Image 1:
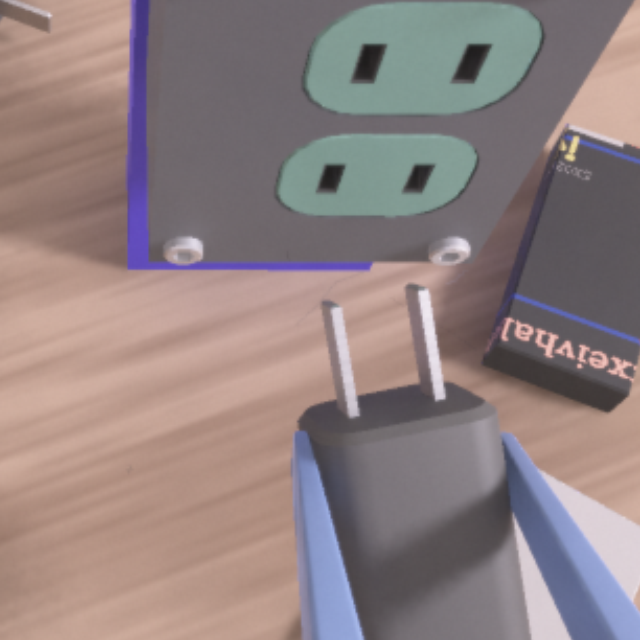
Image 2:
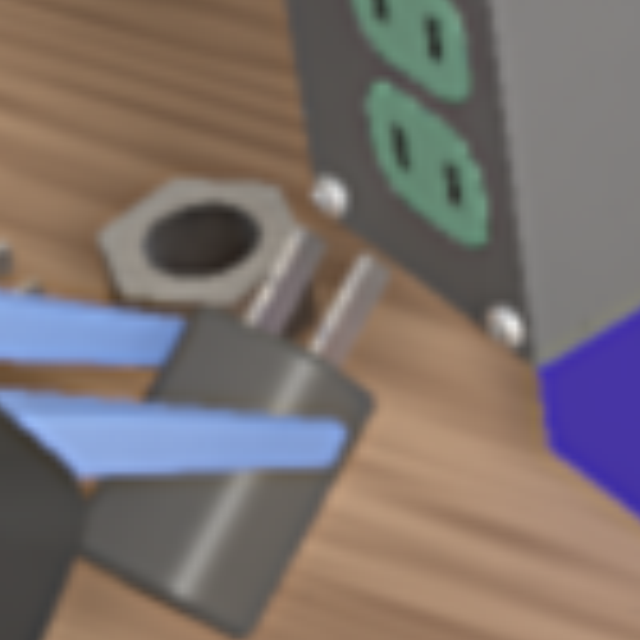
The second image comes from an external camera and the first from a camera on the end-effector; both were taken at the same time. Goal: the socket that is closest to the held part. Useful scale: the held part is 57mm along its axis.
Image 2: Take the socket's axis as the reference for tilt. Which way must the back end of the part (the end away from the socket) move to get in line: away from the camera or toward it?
Toward it
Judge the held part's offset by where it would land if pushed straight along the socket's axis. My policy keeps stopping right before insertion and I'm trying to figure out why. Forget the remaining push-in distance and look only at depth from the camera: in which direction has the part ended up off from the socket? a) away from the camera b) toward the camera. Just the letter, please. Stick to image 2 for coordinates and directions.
a
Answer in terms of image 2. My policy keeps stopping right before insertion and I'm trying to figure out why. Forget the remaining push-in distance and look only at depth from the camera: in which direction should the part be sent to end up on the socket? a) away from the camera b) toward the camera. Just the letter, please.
b
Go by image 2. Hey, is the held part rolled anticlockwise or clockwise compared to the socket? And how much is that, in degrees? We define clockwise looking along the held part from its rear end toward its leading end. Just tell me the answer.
0 deg
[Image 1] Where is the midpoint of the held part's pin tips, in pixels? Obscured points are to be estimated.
(373,293)
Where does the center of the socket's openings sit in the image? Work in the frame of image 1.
(374,178)
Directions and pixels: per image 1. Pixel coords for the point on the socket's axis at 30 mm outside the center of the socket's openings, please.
(396,369)
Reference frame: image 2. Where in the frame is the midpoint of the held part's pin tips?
(346,248)
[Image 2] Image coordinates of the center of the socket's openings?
(426,165)
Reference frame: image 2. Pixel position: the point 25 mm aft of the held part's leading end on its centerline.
(262,399)
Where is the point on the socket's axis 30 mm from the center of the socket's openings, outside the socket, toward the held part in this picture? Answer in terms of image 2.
(259,259)
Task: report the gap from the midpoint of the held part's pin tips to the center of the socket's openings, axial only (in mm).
15.4 mm
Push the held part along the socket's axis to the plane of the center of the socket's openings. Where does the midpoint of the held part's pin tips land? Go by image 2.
(430,200)
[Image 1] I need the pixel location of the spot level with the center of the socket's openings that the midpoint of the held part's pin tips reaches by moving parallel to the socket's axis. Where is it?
(363,202)
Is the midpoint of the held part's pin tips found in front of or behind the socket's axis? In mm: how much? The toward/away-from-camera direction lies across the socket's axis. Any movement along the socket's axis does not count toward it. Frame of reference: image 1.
Behind, 6.4 mm
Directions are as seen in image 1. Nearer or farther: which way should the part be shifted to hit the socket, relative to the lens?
Nearer
